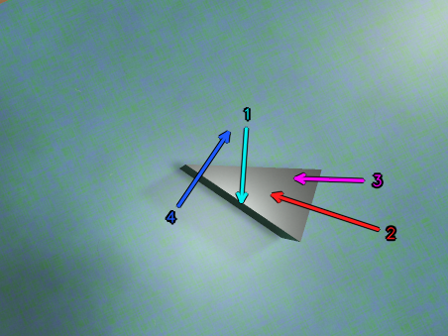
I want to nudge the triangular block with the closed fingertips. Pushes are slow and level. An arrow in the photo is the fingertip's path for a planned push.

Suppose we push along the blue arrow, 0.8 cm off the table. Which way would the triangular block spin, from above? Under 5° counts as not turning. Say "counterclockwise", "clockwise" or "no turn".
clockwise
